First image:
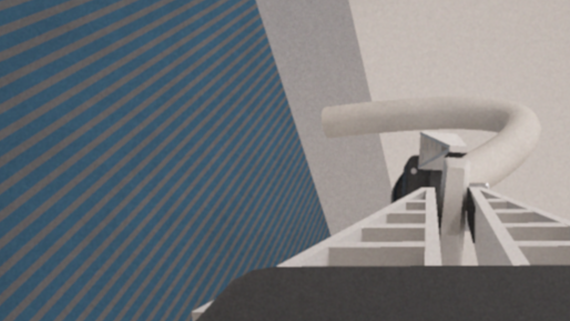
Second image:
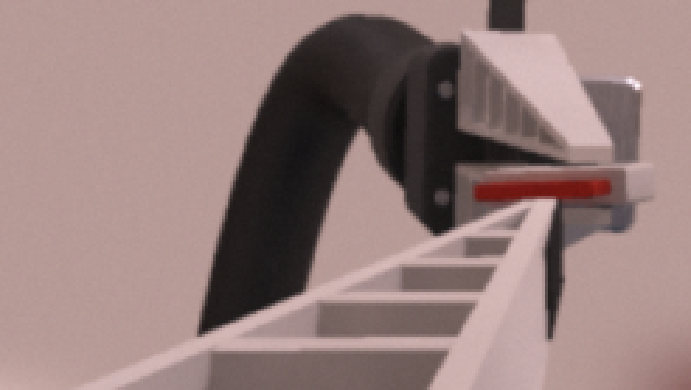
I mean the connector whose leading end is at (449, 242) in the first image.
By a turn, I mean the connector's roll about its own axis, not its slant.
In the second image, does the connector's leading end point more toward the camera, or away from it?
toward
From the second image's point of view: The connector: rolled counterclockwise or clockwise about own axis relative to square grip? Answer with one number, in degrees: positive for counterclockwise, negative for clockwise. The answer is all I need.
7
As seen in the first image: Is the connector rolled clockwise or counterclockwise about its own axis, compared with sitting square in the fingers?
clockwise
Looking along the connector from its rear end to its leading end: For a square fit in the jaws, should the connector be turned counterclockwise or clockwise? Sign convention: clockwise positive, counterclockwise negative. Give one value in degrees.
-7
